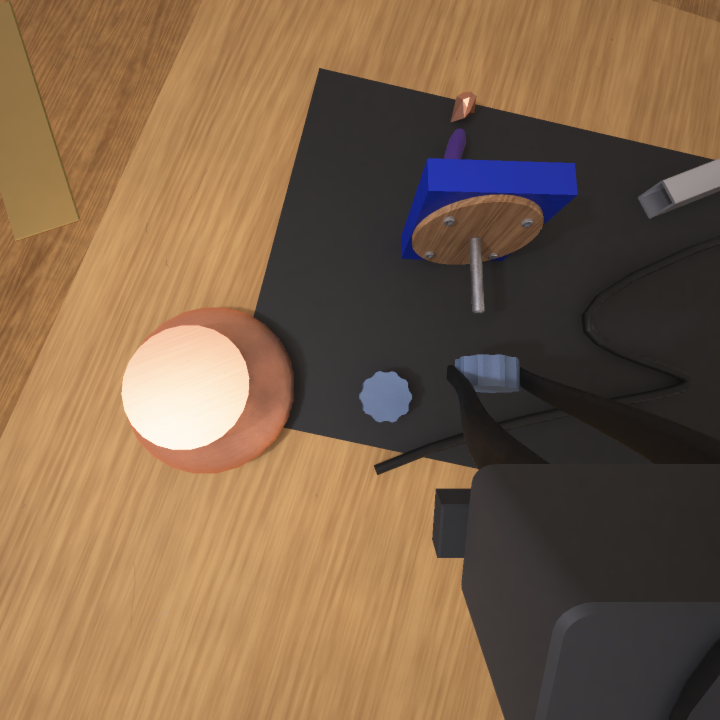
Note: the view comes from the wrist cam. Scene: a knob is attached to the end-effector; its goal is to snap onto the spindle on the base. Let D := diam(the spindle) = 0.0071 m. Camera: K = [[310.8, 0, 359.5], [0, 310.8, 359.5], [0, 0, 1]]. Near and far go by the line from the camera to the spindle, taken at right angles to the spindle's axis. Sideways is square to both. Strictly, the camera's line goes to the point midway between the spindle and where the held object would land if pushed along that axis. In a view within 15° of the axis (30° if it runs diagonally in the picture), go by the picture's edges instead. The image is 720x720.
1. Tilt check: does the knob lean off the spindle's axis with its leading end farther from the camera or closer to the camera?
Farther
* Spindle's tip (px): (478, 313)
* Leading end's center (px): (486, 360)
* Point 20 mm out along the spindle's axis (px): (479, 346)
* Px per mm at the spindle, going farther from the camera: 0.4
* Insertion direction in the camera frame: [0.00, -0.99, 0.12]
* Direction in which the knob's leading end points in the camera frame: [0.07, -0.98, 0.19]
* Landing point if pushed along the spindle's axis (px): (483, 309)
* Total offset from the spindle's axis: 7.8 mm
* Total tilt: 6°
